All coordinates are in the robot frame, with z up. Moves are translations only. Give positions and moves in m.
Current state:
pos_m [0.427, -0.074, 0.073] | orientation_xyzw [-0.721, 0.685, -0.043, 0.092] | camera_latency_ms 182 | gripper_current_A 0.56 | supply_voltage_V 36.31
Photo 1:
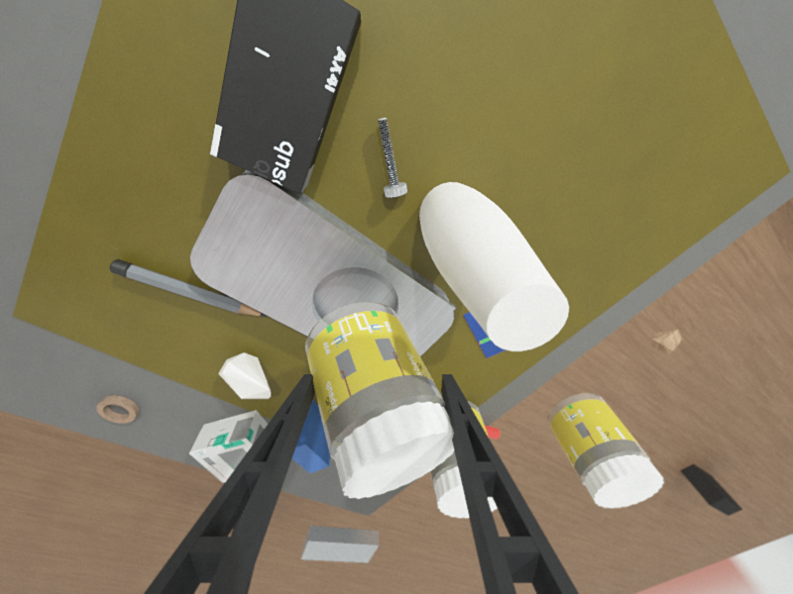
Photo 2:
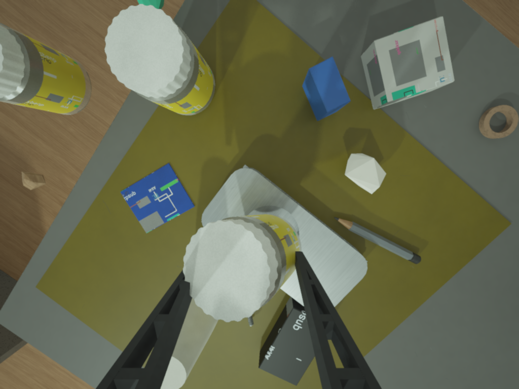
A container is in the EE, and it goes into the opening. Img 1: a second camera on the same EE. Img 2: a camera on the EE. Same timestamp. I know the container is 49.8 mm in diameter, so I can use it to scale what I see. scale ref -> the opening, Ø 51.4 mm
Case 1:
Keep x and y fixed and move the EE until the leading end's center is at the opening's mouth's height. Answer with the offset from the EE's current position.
[0.000, 0.000, -0.028]
